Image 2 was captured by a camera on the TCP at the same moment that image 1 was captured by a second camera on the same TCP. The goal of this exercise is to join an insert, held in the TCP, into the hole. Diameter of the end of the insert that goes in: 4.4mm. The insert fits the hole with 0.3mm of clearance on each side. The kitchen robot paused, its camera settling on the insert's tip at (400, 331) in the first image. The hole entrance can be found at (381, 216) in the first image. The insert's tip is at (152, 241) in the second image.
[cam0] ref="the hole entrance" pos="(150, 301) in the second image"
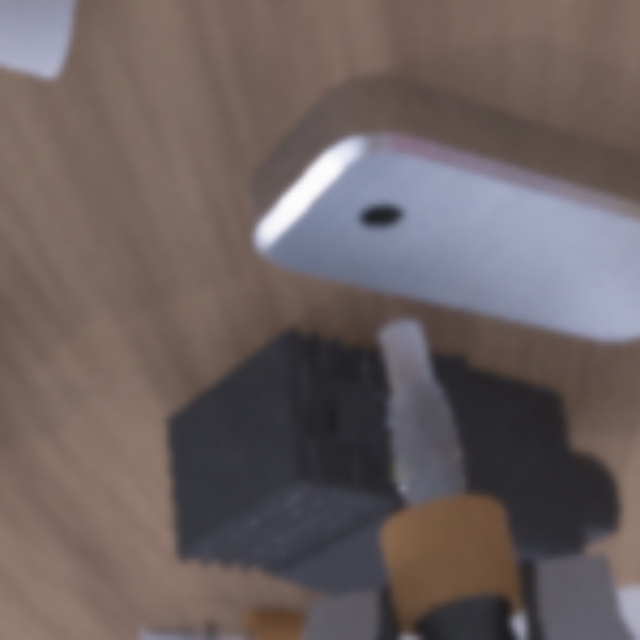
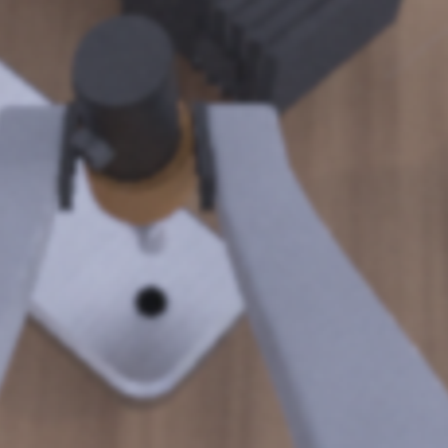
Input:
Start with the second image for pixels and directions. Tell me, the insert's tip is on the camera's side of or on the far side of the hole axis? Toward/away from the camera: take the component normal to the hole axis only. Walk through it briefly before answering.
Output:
The second image: tip at (152, 241), hole at (150, 301)
The first image: tip at (400, 331), hole at (381, 216)
Let g be the gap along the axis, d the offset away from the second image's camera, and s the offset to the right in the second image
s ≈ -0.3 mm
In the second image it looks 8.1 mm out along the axis: 0.36 g + 0.93 d = 8.1
In the first image it looks 12.3 mm out along the axis: 0.85 g + 0.52 d + 0.02 s = 12.3
Solving: g = 12.0 mm, d = 4.1 mm
Answer: Far side
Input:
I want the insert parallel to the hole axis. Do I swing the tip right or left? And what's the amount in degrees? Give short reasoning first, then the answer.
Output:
Tip at (152, 241)
50 mm back along its center line: (124, 74)
If it were straight, that would be at (162, 43)
The difference has a component of 36.9 px left
At about 9.96 px/mm, that's 36.9 / 9.96 = 3.7 mm
Its tail end leans asin(3.7 / 50) = 4° that way, so its tip points right
Answer: 4° left
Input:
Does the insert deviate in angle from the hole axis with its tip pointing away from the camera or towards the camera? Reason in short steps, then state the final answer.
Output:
Tip at (152, 241)
50 mm back along its center line: (124, 74)
If it were straight, that would be at (162, 43)
The difference has a component of 31.4 px towards the camera
At about 8.53 px/mm, that's 31.4 / 8.53 = 3.7 mm
Its tail end leans asin(3.7 / 50) = 4° that way, so its tip points away from the camera
Answer: Away
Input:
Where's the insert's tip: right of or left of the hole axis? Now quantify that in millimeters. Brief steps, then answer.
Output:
Tip at (152, 241), hole at (150, 301)
Gap along the axis ≈ 12.0 mm
Pushed straight in, it lands at (150, 274)
Its miss has a component of 2.0 px left
Scale that way ≈ 7.08 px/mm
Offset = 2.0 / 7.08 = 0.3 mm
Answer: 0.3 mm left
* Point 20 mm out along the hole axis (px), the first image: (403, 382)
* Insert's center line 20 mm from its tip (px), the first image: (435, 493)
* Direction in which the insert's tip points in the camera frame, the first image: [-0.20, -0.91, 0.35]
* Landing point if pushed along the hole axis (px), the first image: (388, 235)
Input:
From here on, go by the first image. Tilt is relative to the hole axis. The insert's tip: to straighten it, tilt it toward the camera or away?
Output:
Toward, by 4°.
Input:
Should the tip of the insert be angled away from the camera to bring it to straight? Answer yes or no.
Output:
no
